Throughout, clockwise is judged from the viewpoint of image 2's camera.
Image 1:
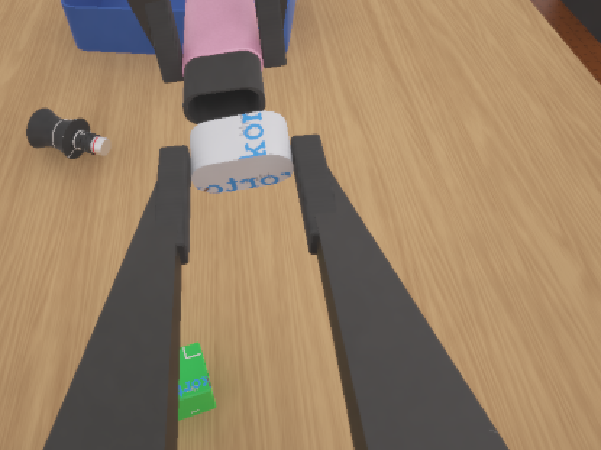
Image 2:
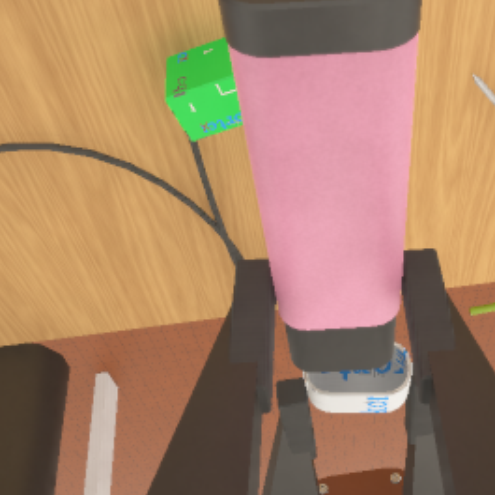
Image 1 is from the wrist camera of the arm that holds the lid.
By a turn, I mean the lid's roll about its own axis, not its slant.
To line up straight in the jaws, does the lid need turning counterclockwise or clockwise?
Counterclockwise
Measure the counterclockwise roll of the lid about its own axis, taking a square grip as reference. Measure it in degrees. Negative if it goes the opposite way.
-8.6
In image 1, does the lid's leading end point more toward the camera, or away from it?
Away
